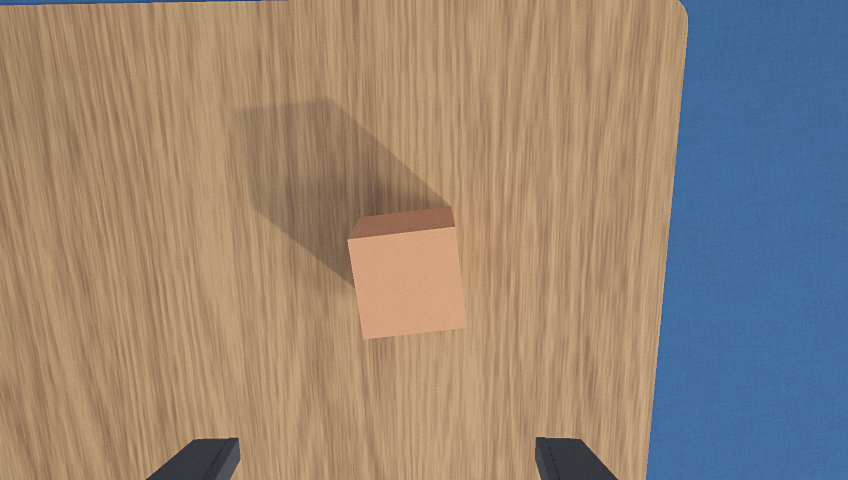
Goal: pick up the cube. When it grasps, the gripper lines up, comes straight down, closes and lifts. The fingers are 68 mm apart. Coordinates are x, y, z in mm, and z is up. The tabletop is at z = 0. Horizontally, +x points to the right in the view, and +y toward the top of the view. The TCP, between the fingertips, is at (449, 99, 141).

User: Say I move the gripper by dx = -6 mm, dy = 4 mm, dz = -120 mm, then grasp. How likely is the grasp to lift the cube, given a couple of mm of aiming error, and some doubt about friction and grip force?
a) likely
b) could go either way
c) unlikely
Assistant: a

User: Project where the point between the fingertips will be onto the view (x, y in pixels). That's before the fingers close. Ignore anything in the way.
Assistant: (392, 272)

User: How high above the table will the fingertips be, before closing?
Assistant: 21 mm

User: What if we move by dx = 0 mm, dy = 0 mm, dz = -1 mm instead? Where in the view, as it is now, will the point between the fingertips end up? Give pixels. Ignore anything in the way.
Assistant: (387, 445)

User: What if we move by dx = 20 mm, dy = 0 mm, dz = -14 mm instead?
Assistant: (470, 413)

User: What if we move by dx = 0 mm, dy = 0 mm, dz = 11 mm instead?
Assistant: (383, 478)
